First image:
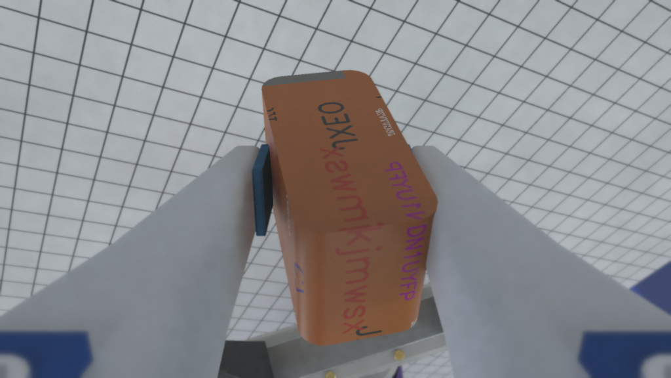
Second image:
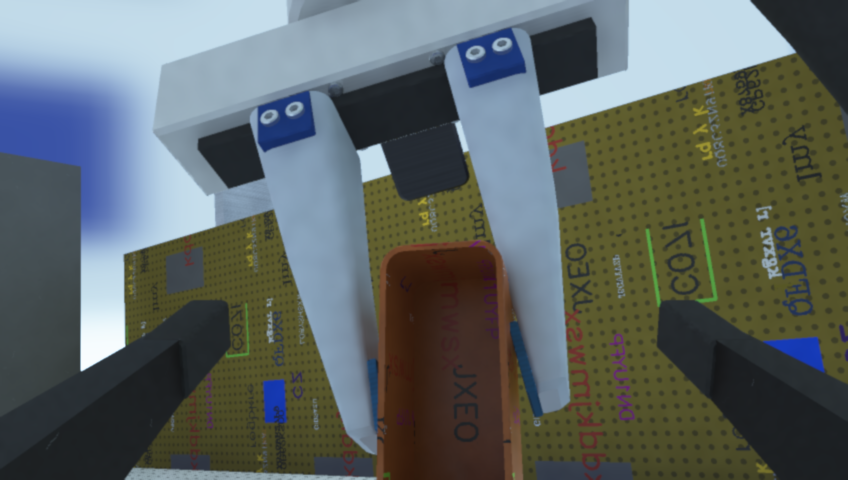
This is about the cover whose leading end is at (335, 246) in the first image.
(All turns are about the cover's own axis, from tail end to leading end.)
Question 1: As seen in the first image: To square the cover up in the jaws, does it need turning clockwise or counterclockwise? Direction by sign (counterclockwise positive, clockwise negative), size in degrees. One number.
-13
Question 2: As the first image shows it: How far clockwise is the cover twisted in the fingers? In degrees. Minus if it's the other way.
-13
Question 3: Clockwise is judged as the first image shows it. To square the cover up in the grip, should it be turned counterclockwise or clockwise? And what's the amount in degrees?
clockwise, 13°
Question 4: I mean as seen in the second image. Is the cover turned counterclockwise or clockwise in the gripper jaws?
clockwise
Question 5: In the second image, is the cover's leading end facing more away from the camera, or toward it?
toward
